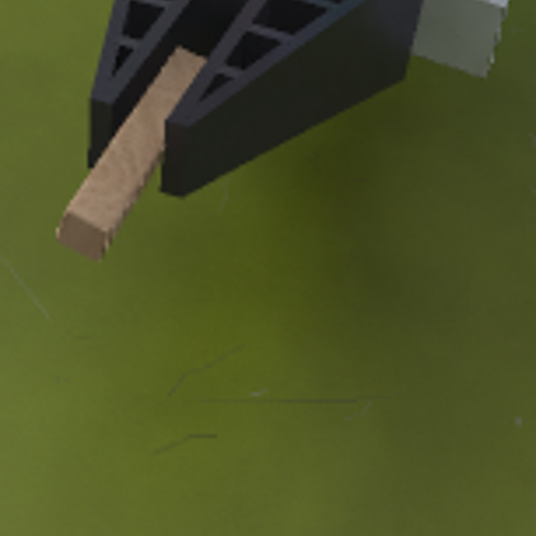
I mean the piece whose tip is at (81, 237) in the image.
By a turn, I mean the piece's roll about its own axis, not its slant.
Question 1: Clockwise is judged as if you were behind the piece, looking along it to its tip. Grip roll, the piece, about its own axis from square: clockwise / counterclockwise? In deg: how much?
Counterclockwise, 15 degrees
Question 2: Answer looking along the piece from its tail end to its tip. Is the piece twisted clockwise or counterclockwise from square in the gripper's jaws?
Counterclockwise
